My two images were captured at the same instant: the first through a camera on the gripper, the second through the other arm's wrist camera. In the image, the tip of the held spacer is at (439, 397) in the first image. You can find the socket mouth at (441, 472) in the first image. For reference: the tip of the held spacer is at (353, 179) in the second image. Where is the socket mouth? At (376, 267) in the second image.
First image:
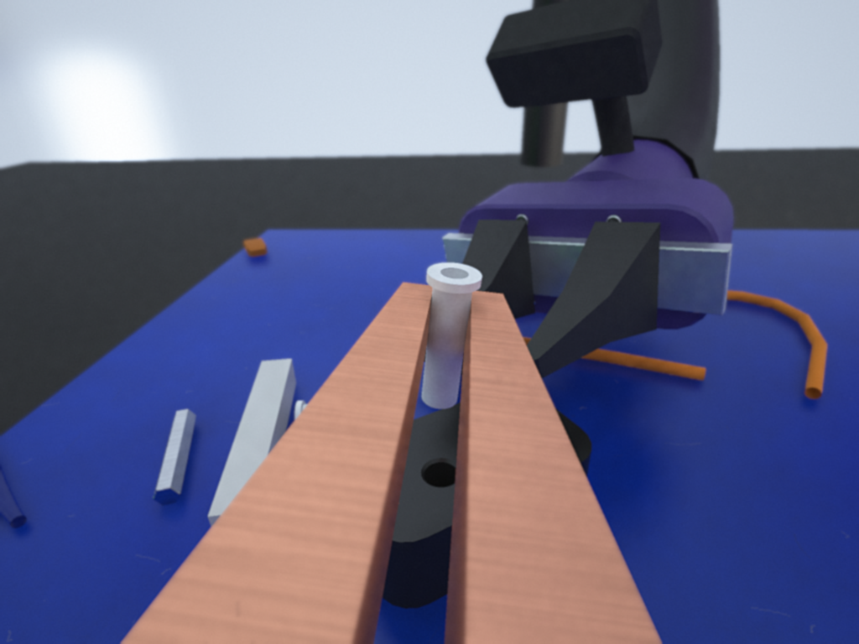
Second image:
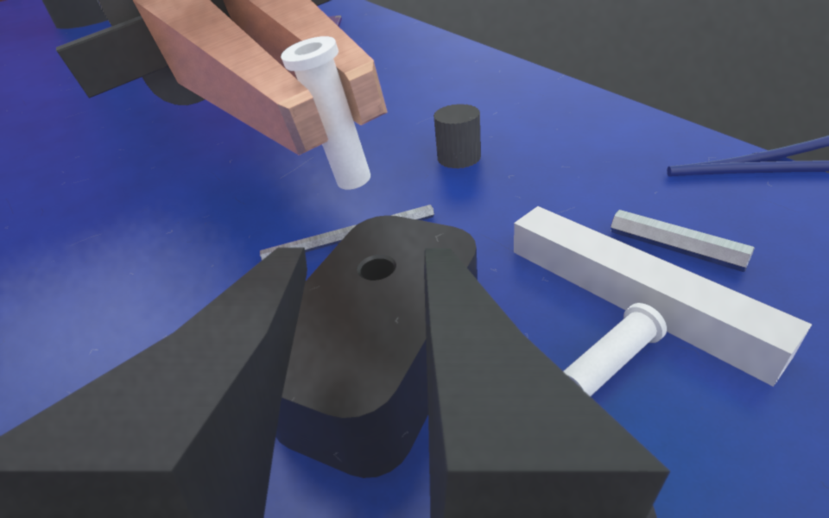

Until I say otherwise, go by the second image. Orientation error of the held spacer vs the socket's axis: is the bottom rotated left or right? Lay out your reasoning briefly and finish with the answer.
Bottom at (353, 179)
30 mm back along its center line: (312, 59)
If it were straight, that would be at (327, 54)
The difference has a component of 16.2 px left
At about 4.85 px/mm, that's 16.2 / 4.85 = 3.3 mm
Its rear end leans asin(3.3 / 30) = 6° that way, so its bottom points right
Answer: right
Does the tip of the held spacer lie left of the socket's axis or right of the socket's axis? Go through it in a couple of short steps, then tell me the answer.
Bottom at (353, 179), socket at (376, 267)
Gap along the axis ≈ 26.8 mm
Pushed straight in, it lands at (371, 262)
Its miss has a component of 4.2 px left
Scale that way ≈ 3.62 px/mm
Offset = 4.2 / 3.62 = 1.2 mm
Answer: left
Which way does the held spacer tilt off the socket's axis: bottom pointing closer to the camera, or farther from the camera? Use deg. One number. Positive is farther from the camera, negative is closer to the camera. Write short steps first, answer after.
Bottom at (353, 179)
30 mm back along its center line: (312, 59)
If it were straight, that would be at (327, 54)
The difference has a component of 1.7 px closer to the camera
At about 1.5 px/mm, that's 1.7 / 1.5 = 1.1 mm
Its rear end leans asin(1.1 / 30) = 2° that way, so its bottom points farther from the camera
Answer: 2
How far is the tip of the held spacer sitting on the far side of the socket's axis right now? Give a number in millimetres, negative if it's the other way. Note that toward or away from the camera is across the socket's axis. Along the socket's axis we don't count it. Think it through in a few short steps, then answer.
The second image: bottom at (353, 179), socket at (376, 267)
The first image: bottom at (439, 397), socket at (441, 472)
Let g be the gap along the axis, d the offset away from the second image's camera, and s the offset to the right in the second image
s ≈ -1.2 mm
In the second image it looks 22.3 mm out along the axis: 0.77 g + 0.64 d = 22.3
In the first image it looks 17.1 mm out along the axis: 0.71 g - 0.64 d + 0.29 s = 17.1
Solving: g = 26.9 mm, d = 2.5 mm
Answer: 2.5
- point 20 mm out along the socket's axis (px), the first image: (439, 413)
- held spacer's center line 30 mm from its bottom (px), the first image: (453, 283)
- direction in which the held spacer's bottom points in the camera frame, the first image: [-0.08, 0.88, 0.48]
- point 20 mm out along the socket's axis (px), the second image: (364, 206)
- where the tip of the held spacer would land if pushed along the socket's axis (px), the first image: (441, 480)
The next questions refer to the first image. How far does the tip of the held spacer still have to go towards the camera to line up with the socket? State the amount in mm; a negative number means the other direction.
-2.8
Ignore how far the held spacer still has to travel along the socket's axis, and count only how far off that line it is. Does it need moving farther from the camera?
Yes.
